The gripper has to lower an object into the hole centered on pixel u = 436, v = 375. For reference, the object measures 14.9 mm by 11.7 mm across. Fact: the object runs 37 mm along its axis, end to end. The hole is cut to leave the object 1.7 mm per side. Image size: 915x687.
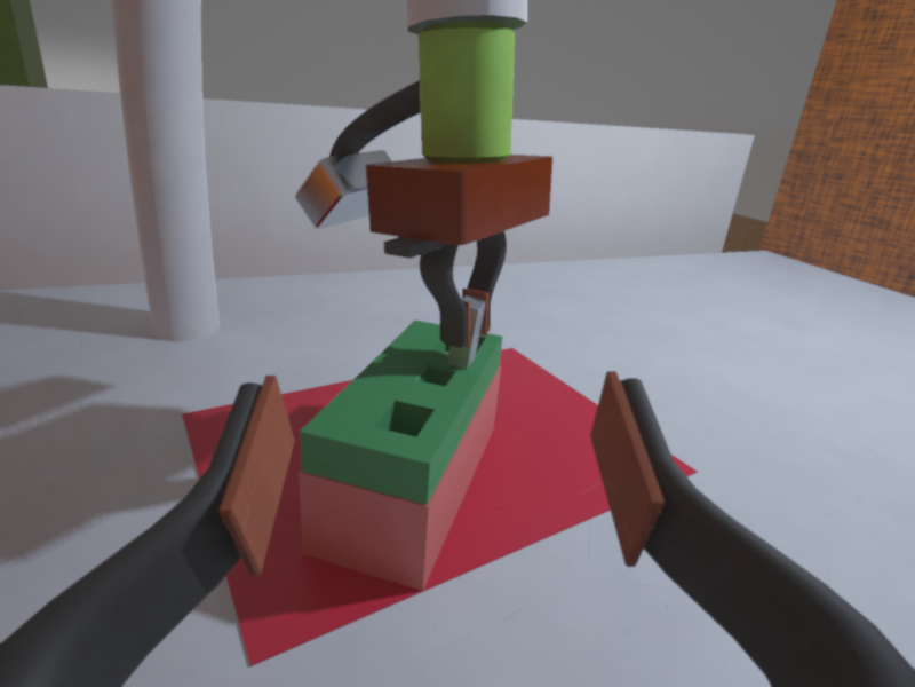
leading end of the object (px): [461, 361]
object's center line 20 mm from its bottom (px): [466, 329]
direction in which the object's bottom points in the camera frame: [-0.16, 0.88, 0.44]
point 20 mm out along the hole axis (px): [438, 341]
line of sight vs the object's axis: 62°

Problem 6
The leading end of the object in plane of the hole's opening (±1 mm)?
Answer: yes
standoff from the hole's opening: 0.7 mm
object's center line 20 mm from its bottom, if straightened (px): [463, 329]
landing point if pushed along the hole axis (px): [461, 362]

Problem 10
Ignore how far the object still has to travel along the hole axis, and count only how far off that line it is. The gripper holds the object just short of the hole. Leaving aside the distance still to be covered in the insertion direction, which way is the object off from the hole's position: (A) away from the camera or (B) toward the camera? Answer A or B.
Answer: A

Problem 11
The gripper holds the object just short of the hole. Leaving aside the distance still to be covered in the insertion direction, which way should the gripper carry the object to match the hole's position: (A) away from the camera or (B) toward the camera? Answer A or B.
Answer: B

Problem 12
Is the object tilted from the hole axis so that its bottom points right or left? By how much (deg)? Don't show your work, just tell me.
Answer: left, 5°

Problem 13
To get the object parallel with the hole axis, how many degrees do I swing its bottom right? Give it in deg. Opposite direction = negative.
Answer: +5

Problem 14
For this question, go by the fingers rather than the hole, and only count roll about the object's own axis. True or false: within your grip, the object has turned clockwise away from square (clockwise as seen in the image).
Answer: False

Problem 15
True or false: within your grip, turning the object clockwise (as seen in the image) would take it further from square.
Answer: False

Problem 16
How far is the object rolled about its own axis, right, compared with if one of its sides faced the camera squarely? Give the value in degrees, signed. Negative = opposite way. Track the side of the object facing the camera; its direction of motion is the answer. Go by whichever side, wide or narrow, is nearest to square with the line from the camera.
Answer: -13
